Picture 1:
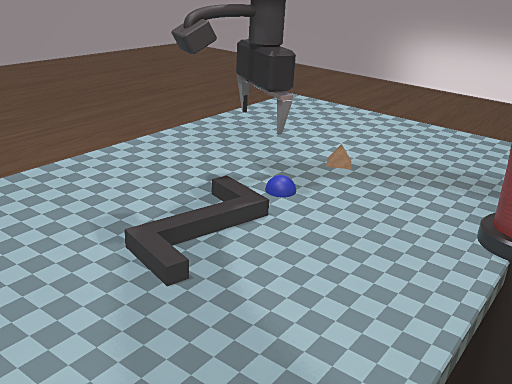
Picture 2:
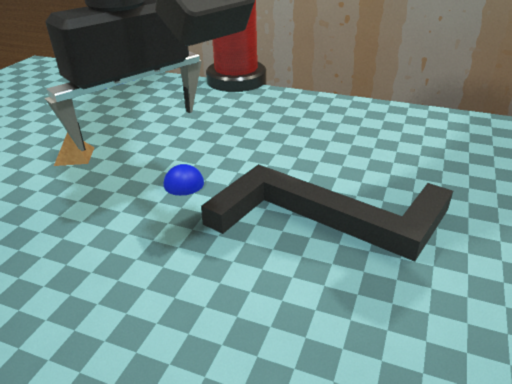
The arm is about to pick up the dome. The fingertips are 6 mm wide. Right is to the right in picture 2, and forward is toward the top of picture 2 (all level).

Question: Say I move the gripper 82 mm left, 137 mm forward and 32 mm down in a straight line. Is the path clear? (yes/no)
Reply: yes
